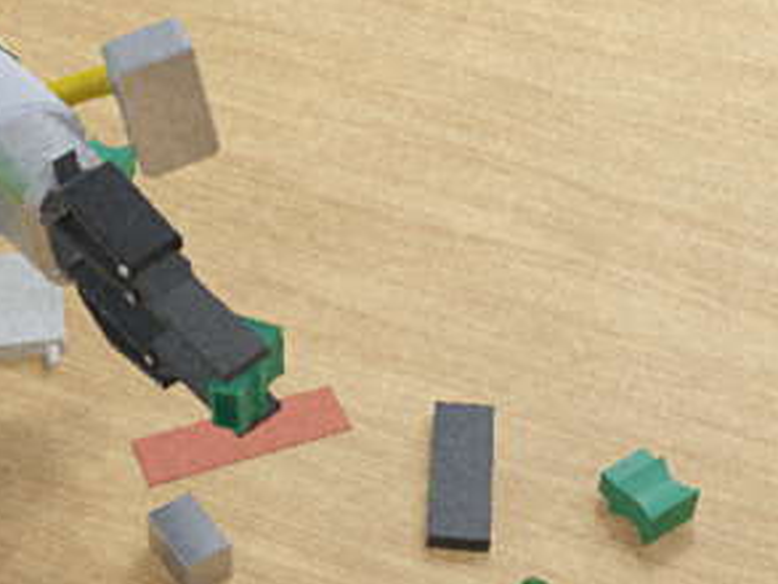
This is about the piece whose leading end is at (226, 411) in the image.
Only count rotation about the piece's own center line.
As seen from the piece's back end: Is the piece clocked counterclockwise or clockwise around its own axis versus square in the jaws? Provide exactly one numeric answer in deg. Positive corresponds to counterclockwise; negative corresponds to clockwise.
6.9
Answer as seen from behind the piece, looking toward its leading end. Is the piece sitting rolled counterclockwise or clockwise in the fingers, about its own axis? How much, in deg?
6.9° counterclockwise
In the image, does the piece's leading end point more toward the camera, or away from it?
Toward
